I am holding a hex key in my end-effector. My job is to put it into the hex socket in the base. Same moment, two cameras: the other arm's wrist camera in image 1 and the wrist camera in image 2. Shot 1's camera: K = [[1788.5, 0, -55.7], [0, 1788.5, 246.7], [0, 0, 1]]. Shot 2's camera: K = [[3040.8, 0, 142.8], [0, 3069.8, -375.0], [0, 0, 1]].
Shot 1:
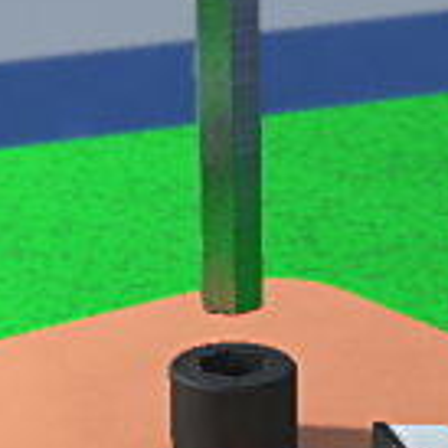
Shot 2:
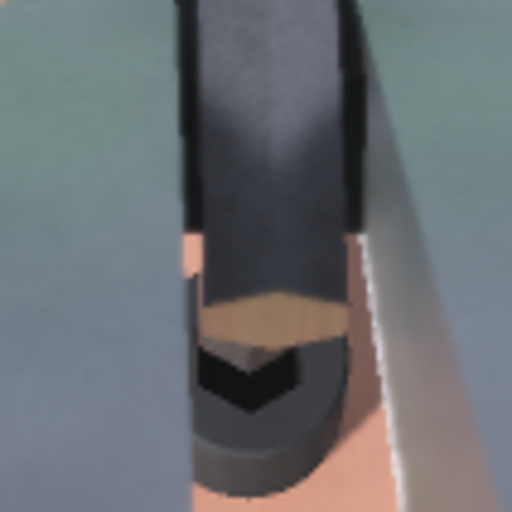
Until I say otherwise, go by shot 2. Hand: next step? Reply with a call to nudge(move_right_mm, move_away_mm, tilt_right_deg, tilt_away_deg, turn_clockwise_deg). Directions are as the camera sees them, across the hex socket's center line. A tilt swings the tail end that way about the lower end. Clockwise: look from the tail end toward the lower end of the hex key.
nudge(0.2, -0.1, 1, 0, 0)
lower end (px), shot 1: [231, 306]
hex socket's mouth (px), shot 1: [232, 363]
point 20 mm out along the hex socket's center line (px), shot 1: [229, 190]
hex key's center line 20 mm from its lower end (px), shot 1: [228, 129]
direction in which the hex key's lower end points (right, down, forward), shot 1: [0.06, 0.95, 0.30]
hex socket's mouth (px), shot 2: [248, 355]
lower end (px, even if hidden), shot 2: [247, 321]
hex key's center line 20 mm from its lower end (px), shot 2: [251, 210]
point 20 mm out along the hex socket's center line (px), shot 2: [255, 252]
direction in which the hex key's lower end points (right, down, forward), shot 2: [0.02, 0.53, 0.85]
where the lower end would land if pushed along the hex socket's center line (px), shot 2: [245, 353]
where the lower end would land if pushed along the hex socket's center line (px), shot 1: [232, 362]
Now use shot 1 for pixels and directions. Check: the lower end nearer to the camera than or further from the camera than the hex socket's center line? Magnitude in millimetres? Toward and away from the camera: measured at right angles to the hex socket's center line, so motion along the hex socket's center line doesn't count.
0 mm
